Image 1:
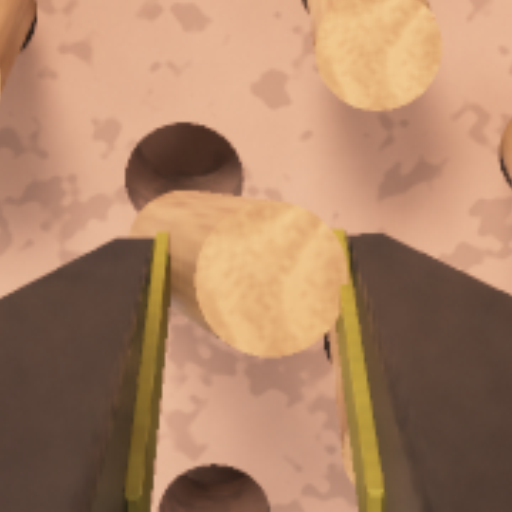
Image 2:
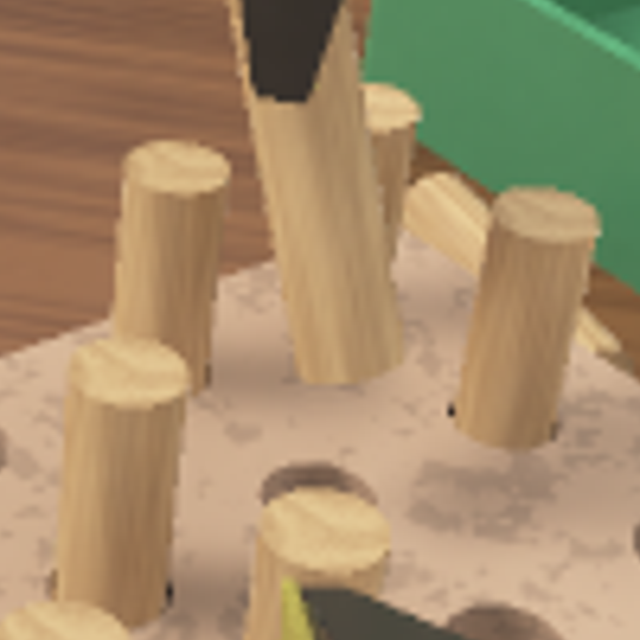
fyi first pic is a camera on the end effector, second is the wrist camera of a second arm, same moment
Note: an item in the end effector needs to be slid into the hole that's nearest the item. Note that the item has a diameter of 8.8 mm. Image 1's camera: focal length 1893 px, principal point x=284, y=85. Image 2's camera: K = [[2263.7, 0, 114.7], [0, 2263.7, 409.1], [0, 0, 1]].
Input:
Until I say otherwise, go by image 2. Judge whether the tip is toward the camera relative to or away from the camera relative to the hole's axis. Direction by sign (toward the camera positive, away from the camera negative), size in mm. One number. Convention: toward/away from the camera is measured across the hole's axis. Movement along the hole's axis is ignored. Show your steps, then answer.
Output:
Image 2: tip at x=351, y=362, hole at x=318, y=498
Image 1: tip at x=185, y=249, hole at x=184, y=179
Let g be the gap along the axis, d the offset away from image 2's camera, and s the offset to the right in image 2
s ≈ 0.9 mm
In image 2 it looks 11.0 mm out along the axis: 0.8 g + 0.6 d = 11.0
In image 1 it looks 0.5 mm across the axis (right is positive): 0.99 d + 0.14 s = 0.5
Solving: g = 13.5 mm, d = 0.4 mm
Answer: -0.4
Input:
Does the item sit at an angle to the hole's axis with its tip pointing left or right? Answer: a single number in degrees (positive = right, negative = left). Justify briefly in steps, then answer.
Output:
Tip at x=351, y=362
20 mm back along its center line: x=308, y=120
If it were straight, that would be at x=386, y=138
The difference has a component of 79.8 px left
At about 13.45 px/mm, that's 79.8 / 13.45 = 5.9 mm
Its rear end leans asin(5.9 / 20) = 17° that way, so its tip points right
Answer: 17
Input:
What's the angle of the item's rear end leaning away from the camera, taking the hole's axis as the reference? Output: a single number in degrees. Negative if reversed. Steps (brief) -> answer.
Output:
If it were straight, the item would be seen about 56° from end-on
It's seen about 68° from end-on
Its rear end leans 68 - 56 = 12° away from the camera, so its tip points toward the camera
Answer: 12
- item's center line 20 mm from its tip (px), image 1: x=228, y=263
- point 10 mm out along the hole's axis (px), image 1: x=180, y=221
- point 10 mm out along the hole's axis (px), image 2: x=333, y=399
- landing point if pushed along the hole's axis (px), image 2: x=330, y=497
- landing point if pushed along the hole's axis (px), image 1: x=190, y=190
